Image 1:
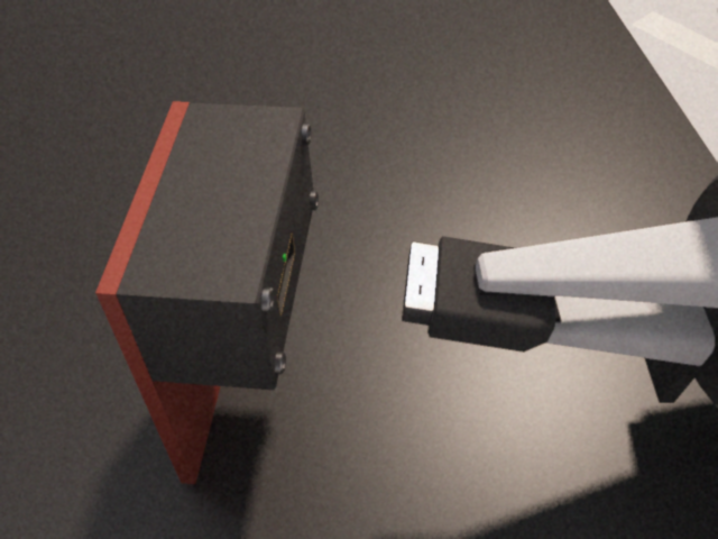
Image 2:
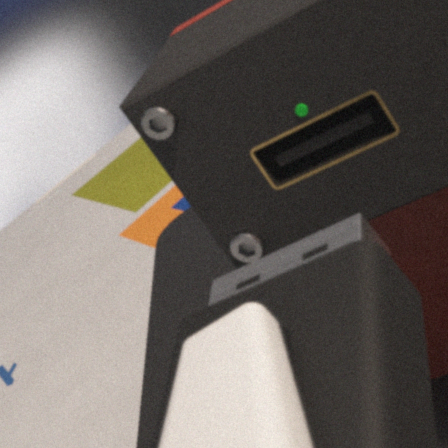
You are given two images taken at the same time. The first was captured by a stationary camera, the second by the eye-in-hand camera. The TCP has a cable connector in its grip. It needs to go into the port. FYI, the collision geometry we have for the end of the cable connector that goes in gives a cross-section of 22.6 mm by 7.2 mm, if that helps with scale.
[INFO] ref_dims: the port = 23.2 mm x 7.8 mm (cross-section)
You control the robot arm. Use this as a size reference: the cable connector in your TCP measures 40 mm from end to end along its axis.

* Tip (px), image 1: [406, 281]
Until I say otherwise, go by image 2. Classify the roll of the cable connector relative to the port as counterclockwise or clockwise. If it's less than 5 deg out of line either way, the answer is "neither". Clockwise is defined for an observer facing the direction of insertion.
neither
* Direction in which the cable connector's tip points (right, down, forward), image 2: [0.12, -0.51, 0.85]
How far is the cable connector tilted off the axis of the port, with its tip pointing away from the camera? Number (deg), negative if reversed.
-6.5
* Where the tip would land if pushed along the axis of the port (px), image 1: [286, 273]
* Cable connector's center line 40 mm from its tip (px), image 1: [549, 303]
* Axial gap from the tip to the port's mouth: 33.7 mm
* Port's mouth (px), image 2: [322, 142]
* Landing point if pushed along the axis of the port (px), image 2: [322, 142]
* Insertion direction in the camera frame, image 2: [0.20, -0.40, 0.90]
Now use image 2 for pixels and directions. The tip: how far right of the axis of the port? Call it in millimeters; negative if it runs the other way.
0.0
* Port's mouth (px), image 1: [286, 273]
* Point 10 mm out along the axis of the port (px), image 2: [317, 172]
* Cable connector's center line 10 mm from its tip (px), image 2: [295, 325]
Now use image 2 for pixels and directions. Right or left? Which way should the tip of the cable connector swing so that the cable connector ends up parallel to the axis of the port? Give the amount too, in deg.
Right, 5.2 deg
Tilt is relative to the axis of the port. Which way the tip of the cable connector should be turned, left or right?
It should be turned to the right.
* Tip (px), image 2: [298, 265]
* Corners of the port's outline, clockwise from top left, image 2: [252, 152], [373, 92], [397, 131], [276, 187]
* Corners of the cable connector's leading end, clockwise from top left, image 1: [411, 241], [404, 306], [401, 321], [408, 257]
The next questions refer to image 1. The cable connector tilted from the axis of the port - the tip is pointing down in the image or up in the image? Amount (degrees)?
Up, 5.4 deg
